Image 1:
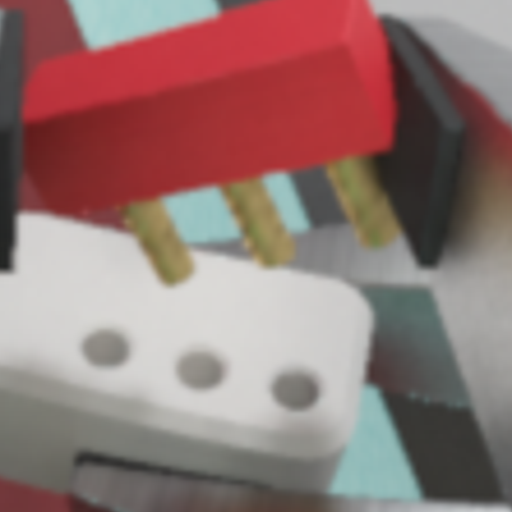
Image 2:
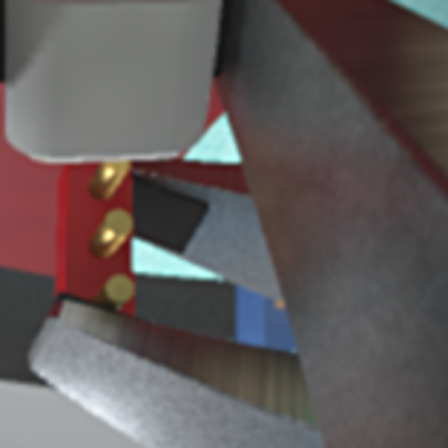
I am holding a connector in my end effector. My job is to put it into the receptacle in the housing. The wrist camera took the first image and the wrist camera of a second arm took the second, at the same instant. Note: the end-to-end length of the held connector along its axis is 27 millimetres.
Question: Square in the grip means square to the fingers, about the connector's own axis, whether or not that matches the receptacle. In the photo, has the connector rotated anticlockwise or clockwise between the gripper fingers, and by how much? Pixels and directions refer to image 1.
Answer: It has rotated 19° clockwise between the fingers.
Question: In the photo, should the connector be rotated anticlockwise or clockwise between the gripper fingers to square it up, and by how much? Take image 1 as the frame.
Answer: It should be rotated 19° anticlockwise between the fingers.
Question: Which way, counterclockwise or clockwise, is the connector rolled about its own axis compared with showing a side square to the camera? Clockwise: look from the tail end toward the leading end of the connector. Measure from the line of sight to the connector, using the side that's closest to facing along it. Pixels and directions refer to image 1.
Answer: clockwise
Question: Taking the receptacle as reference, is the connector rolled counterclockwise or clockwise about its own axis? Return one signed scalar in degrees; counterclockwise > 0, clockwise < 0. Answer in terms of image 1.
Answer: 1
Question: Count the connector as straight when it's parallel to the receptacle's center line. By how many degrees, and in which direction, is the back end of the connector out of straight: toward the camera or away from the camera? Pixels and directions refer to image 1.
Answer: 9°, away from the camera
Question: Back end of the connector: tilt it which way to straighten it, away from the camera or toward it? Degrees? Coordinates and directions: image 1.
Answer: Toward the camera, 9°
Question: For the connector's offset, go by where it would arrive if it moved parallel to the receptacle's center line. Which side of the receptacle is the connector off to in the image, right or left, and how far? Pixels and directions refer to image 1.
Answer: Right, 6.1 mm
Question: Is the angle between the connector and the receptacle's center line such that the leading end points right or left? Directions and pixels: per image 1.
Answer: right
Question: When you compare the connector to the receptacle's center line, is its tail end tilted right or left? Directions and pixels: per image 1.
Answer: left
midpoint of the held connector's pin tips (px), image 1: (276, 255)
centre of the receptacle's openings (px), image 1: (200, 367)
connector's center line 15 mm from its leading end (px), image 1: (224, 150)
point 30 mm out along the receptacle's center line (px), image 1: (227, 208)
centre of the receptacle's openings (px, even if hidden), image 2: (130, 94)
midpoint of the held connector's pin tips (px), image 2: (119, 222)
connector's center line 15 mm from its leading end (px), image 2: (100, 247)
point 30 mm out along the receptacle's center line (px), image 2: (118, 230)
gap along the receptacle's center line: 22.7 mm
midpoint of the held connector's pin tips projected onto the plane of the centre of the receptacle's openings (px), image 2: (128, 114)
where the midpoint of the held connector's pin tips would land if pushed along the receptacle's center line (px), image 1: (250, 370)
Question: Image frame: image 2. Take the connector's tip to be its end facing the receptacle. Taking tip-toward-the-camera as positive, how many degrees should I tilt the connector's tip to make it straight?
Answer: -29 degrees
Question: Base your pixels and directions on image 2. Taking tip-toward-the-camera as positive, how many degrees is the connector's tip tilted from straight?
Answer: 29 degrees
